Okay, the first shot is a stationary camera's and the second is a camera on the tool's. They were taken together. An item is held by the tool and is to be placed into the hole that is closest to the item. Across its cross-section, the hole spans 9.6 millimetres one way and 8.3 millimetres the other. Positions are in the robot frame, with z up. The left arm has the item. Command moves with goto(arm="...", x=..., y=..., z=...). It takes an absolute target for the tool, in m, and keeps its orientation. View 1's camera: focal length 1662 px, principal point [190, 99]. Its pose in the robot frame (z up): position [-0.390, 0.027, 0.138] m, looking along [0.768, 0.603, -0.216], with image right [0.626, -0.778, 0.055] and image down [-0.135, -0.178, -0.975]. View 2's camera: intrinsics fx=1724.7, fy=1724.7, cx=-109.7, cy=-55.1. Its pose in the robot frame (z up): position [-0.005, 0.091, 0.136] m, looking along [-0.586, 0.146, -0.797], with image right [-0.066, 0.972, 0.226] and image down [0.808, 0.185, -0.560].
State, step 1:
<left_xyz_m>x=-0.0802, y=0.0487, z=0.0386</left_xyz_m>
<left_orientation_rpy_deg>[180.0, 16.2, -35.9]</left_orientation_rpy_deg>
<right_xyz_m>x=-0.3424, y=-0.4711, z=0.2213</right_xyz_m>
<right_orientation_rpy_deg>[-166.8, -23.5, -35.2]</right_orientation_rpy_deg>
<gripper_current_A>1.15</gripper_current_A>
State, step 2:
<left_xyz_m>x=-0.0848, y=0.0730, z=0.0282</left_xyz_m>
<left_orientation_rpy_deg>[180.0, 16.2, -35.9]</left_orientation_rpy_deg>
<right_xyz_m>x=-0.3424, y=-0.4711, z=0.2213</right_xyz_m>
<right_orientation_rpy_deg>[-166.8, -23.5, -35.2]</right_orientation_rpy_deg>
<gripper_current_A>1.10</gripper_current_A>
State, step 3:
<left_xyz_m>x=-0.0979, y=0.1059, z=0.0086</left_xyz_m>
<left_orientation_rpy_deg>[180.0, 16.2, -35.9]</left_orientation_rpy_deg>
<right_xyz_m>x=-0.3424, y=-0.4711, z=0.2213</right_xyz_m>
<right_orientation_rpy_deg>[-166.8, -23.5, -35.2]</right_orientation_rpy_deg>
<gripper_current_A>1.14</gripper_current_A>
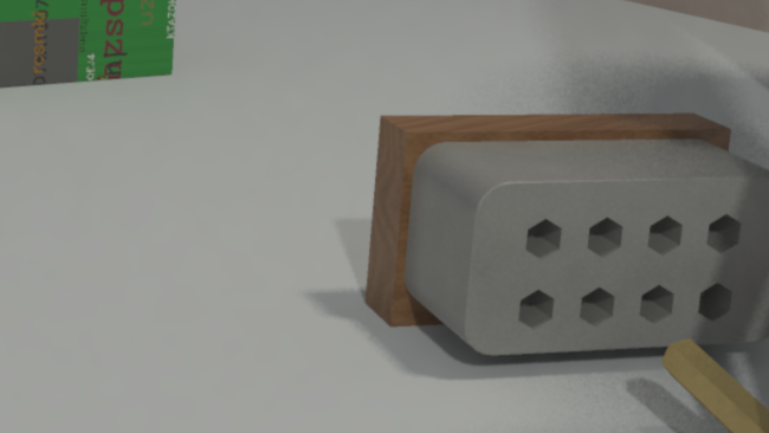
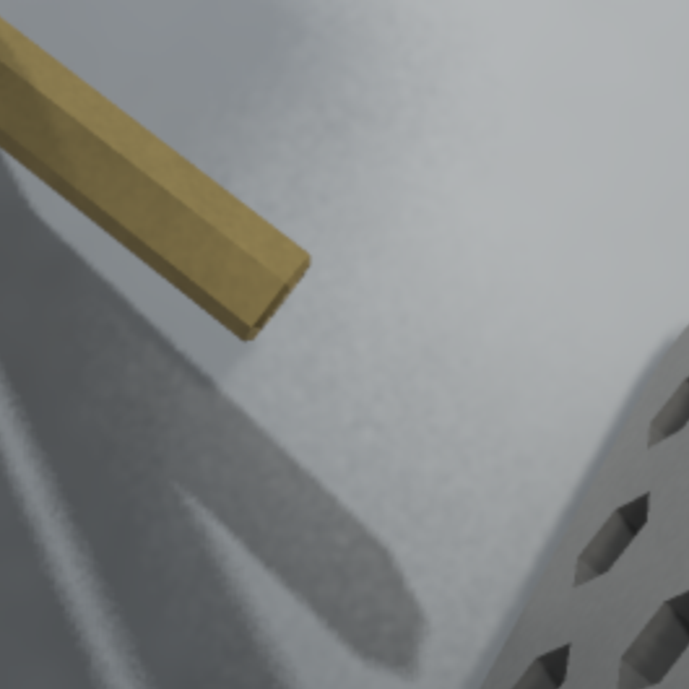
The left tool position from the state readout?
x=-0.0979, y=0.1059, z=0.0086
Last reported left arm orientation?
[180.0, 16.2, -35.9]
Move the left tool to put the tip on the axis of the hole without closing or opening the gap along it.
goto(arm="left", x=-0.1001, y=0.1075, z=0.0087)
